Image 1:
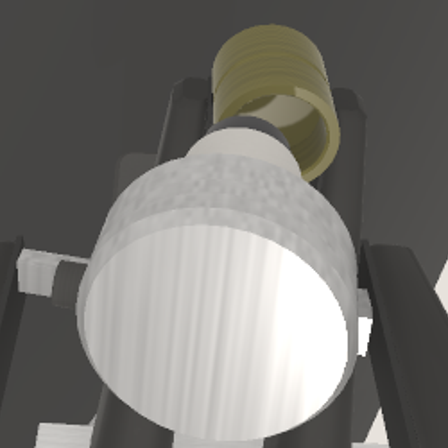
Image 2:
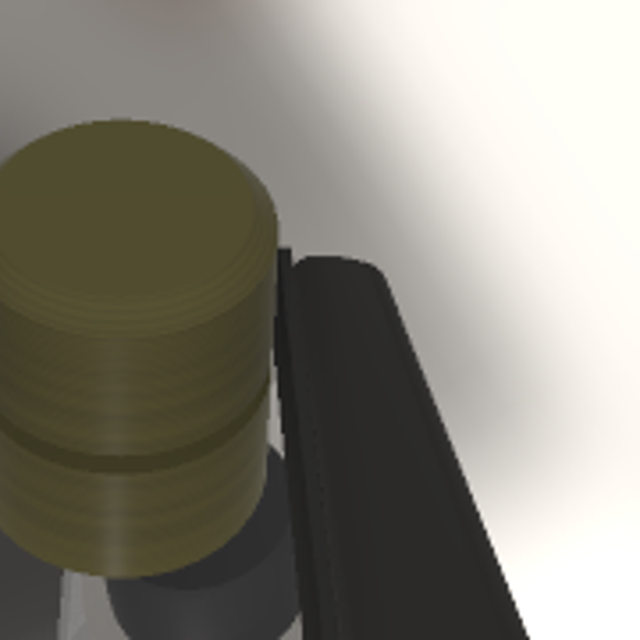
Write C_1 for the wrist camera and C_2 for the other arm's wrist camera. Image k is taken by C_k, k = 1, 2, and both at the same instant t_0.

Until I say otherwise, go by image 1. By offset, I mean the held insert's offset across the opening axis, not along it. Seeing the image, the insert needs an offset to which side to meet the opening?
The right
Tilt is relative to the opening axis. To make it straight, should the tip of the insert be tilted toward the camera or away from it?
The tip should be tilted 6° toward the camera.
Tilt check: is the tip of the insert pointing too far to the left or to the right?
right
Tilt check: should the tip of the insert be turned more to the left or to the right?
left
